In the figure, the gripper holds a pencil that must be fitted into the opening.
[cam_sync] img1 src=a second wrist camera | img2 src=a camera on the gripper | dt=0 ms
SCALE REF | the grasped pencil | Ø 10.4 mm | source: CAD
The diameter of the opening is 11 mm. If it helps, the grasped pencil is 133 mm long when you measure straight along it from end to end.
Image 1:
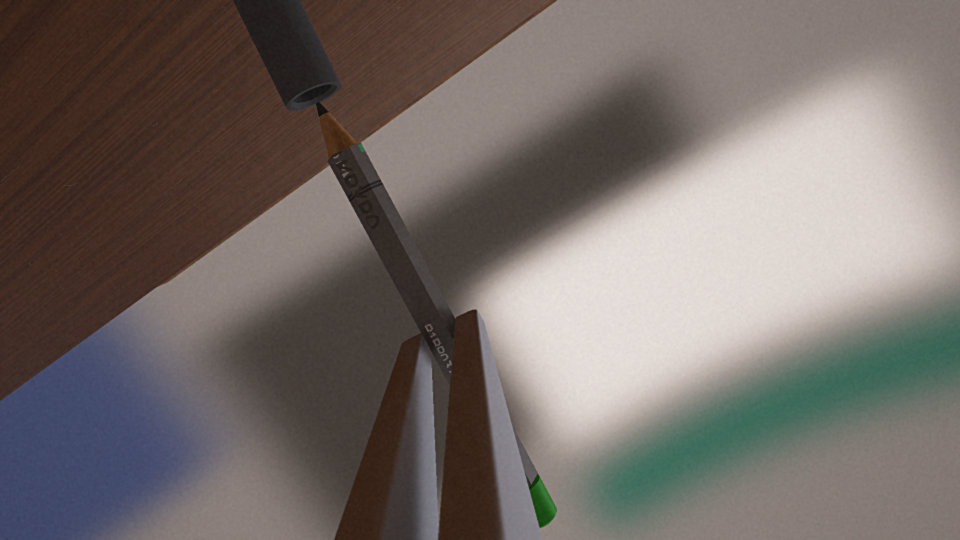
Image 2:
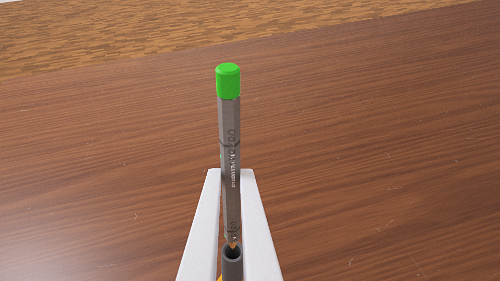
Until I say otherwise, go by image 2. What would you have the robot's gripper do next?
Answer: Tilt the pencil's rear end 3 degrees to the near side, pivoting on its leading end. Then push it straight in.
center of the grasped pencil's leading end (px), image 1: [317, 102]
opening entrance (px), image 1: [314, 96]
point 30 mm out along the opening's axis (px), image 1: [364, 199]
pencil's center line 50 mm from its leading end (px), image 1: [407, 269]
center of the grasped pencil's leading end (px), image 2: [232, 249]
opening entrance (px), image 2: [232, 251]
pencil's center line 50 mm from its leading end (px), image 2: [231, 199]
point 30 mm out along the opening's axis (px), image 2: [233, 225]
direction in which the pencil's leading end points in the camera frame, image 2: [-0.02, 0.78, 0.63]
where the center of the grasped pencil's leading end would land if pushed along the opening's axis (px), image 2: [232, 250]
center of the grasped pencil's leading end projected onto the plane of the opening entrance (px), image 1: [314, 96]

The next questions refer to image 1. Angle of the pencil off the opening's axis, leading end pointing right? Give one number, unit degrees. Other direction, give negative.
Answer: -2
